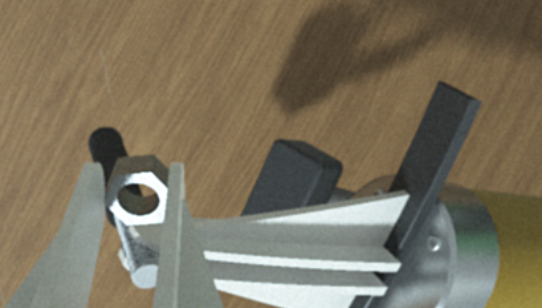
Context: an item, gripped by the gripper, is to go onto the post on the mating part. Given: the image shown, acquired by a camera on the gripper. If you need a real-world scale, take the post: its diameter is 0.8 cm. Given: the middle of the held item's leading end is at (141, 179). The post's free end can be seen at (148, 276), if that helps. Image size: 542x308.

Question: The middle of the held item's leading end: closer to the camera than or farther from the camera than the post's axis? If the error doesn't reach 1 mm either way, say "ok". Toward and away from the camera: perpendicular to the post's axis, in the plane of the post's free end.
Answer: closer
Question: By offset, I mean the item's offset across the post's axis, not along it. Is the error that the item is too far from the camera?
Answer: No
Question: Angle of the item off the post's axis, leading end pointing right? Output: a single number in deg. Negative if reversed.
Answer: 17.9
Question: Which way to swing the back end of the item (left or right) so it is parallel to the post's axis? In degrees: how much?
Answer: 17.9 degrees right
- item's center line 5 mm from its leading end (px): (139, 194)
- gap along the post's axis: 3.9 mm
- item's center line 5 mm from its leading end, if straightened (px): (146, 191)
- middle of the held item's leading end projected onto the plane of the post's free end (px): (138, 171)
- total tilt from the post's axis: 18.0 degrees
